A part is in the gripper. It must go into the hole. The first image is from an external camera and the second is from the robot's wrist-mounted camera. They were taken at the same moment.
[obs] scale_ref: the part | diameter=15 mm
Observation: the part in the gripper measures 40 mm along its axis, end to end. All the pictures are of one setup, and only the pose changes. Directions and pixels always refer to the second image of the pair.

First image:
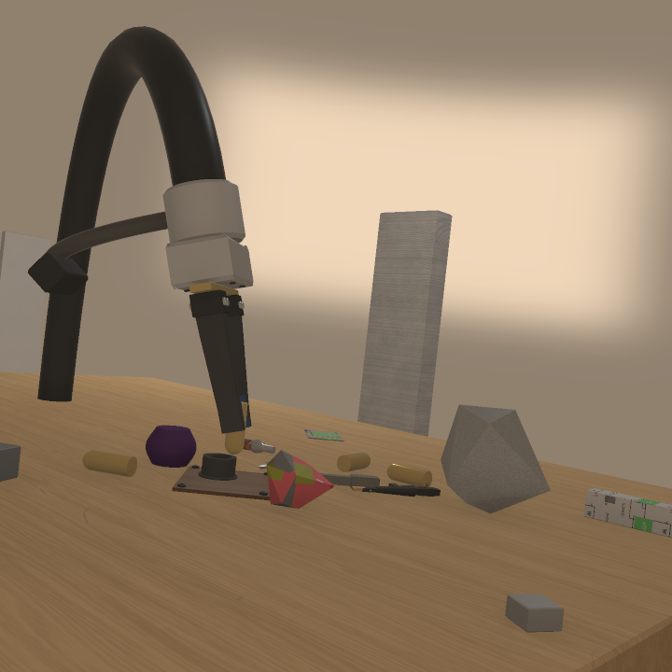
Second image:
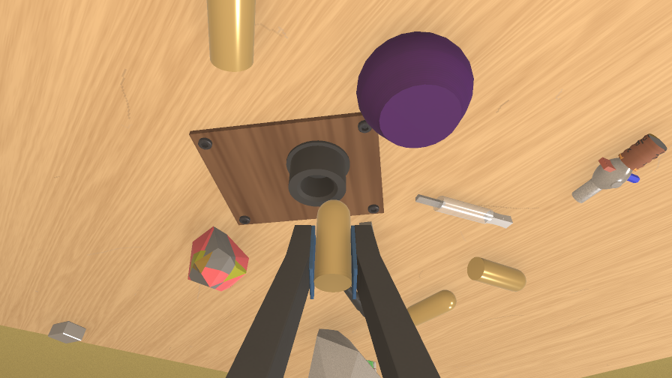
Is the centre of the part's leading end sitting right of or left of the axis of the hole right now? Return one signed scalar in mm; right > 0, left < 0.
7.6

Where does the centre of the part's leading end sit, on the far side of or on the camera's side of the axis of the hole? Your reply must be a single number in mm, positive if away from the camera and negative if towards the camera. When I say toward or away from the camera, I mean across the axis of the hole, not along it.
8.6

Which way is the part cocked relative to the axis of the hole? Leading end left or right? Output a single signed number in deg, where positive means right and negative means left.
1

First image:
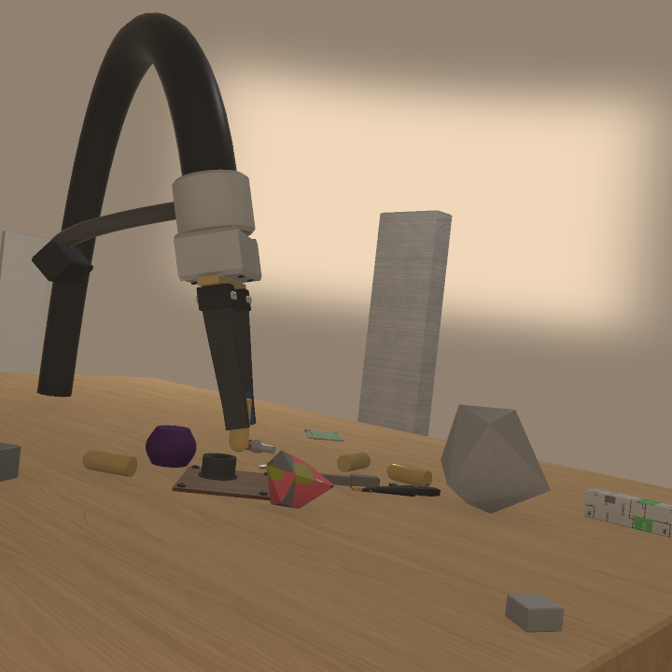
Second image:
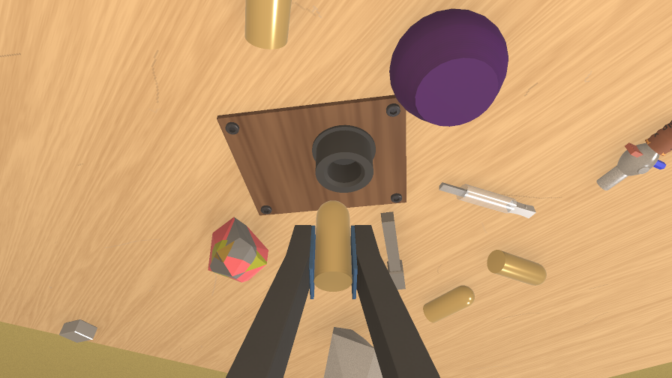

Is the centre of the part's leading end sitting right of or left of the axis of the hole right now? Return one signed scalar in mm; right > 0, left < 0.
-5.4

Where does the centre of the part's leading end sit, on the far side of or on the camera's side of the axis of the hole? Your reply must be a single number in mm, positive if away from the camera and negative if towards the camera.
14.6

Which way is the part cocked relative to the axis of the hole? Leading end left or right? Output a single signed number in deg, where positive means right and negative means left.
0

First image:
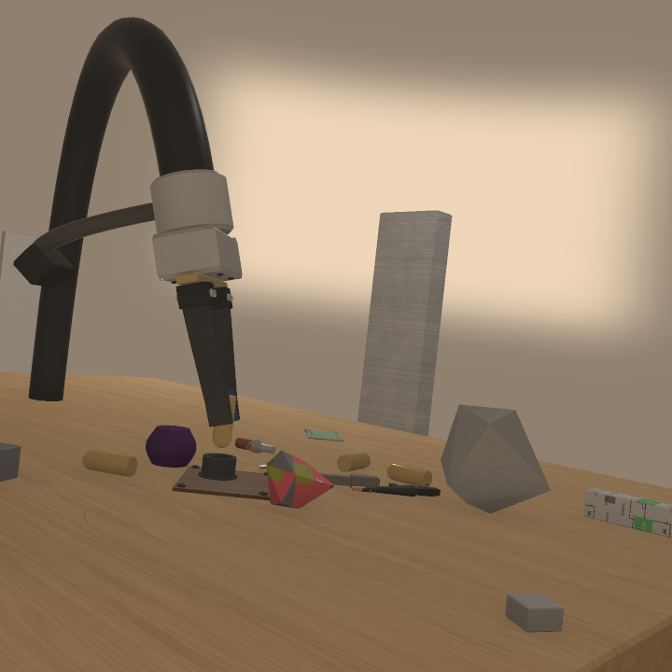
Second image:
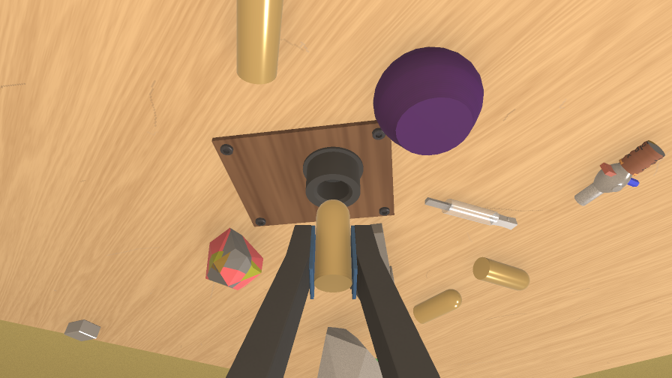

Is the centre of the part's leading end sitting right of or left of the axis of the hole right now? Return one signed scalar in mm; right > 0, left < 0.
0.0

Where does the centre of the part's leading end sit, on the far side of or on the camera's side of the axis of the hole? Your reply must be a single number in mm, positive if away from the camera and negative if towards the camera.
0.0

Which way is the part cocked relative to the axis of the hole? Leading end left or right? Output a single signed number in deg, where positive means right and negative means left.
0

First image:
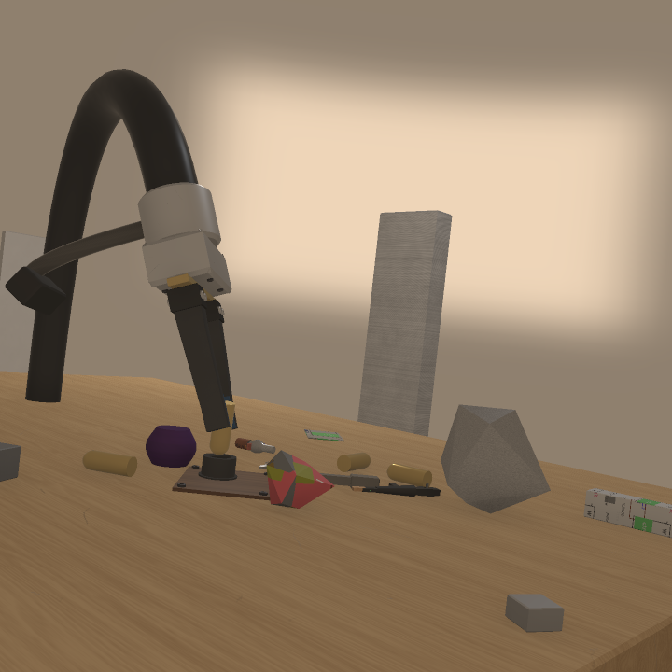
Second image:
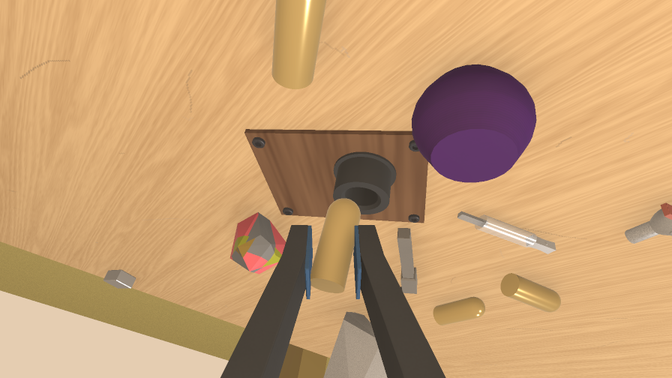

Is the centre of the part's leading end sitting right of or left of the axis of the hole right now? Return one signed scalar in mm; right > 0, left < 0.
-6.0

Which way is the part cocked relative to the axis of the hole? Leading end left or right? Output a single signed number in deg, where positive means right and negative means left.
4

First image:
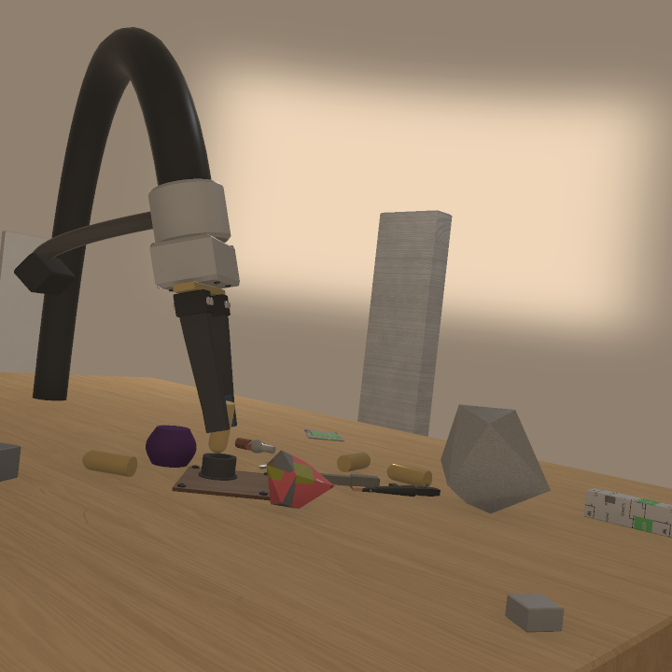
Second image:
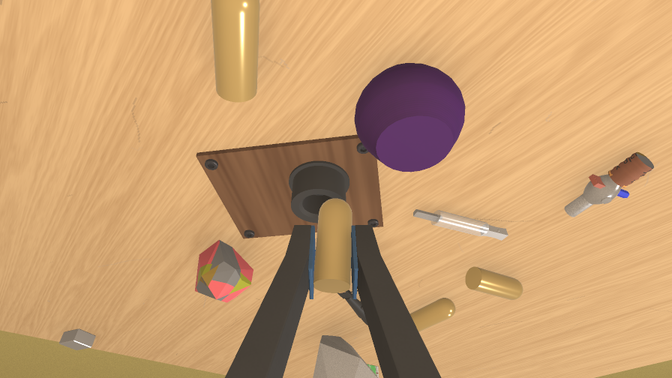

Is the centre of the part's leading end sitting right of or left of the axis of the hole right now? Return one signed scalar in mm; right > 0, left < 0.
8.1

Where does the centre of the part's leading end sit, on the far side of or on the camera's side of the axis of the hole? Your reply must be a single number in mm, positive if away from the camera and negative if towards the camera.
-5.4

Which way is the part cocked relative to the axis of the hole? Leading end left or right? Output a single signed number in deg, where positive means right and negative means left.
3
